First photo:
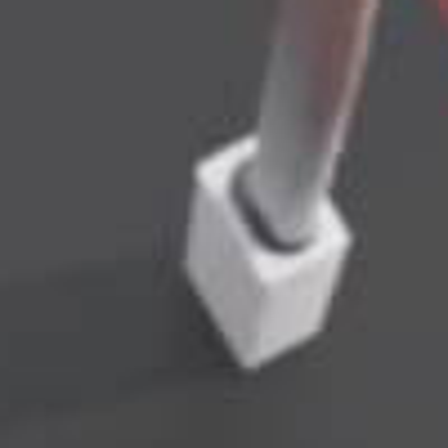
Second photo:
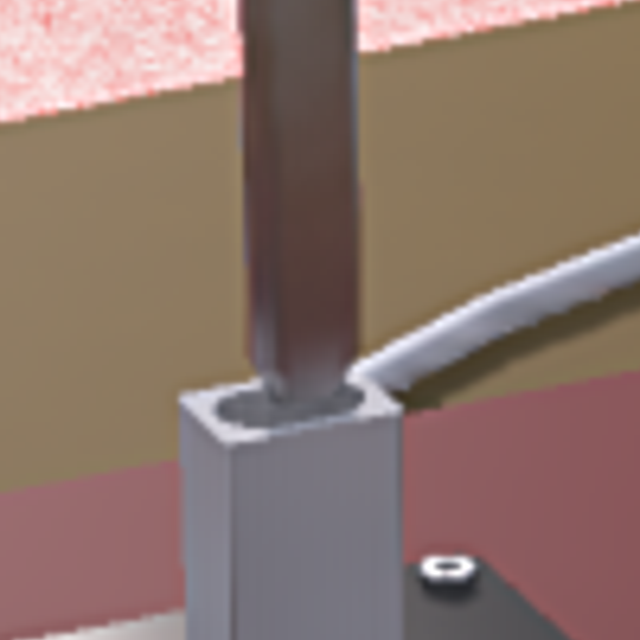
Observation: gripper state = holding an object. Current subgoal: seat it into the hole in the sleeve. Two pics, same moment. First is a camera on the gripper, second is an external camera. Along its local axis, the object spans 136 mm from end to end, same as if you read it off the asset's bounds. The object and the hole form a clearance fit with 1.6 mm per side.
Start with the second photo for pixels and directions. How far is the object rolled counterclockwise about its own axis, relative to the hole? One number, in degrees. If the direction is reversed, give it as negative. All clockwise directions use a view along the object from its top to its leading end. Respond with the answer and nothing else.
0

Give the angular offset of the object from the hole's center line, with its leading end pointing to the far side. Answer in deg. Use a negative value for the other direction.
0

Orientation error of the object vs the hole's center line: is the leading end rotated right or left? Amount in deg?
0°
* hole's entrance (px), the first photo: (273, 204)
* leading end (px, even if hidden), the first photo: (279, 213)
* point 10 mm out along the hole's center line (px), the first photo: (279, 176)
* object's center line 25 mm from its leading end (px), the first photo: (297, 140)
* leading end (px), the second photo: (306, 395)
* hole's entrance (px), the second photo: (289, 403)
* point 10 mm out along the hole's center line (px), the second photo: (287, 291)
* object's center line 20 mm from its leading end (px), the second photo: (301, 169)
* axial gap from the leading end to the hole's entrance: 0 mm
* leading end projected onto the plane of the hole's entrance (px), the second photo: (306, 400)
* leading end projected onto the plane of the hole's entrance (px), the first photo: (279, 215)

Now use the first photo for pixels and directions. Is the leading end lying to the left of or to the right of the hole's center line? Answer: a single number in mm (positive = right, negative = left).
+1
